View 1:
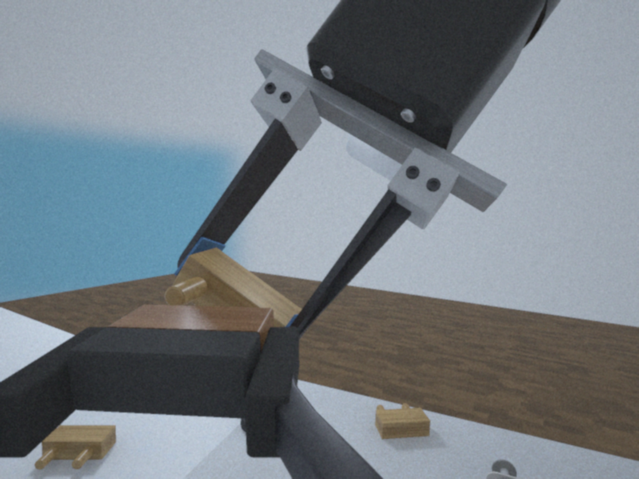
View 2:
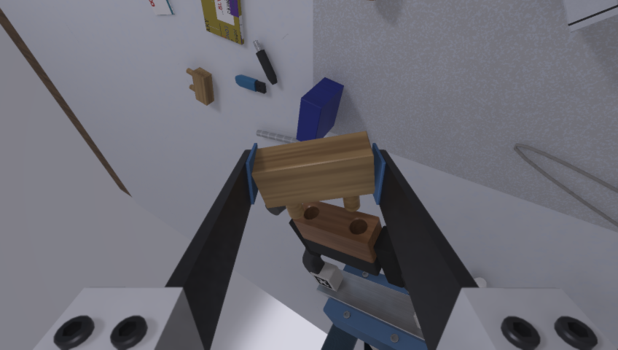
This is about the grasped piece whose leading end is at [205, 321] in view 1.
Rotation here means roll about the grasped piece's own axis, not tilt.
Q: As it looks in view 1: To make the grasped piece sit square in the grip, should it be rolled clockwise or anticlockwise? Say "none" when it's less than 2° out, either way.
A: none
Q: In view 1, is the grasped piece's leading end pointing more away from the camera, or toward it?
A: toward
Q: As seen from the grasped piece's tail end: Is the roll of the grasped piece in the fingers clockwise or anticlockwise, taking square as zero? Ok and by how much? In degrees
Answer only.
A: anticlockwise, 1°
